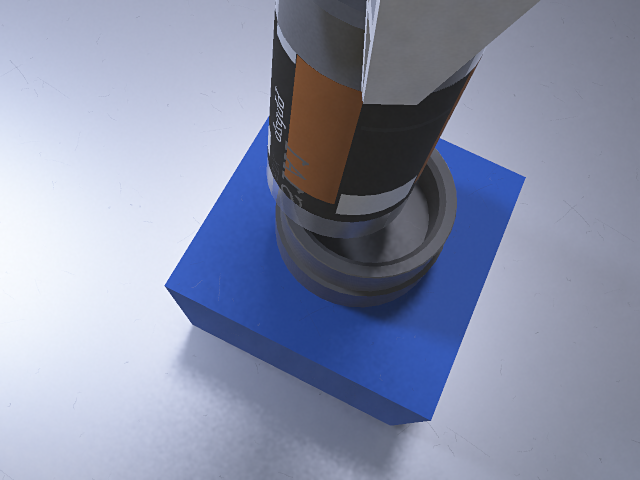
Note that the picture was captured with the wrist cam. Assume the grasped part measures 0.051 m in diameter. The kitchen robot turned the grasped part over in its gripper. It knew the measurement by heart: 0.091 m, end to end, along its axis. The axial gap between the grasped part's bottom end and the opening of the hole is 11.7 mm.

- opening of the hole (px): (369,192)
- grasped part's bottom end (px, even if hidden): (338,176)
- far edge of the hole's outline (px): (387,132)
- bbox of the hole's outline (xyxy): [298, 129, 440, 260]
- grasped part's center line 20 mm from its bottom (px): (347,142)
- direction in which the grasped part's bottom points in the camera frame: [-0.12, 0.43, 0.89]
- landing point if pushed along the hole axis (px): (335,190)
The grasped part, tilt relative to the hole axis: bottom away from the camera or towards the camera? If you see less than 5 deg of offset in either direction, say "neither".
towards
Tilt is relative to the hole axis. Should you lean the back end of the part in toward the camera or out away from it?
toward
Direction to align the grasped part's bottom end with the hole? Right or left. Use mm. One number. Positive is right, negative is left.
12.7
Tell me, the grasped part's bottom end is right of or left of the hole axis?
left
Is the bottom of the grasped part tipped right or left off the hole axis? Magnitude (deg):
1 deg left
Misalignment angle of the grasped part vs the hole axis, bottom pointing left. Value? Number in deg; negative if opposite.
1
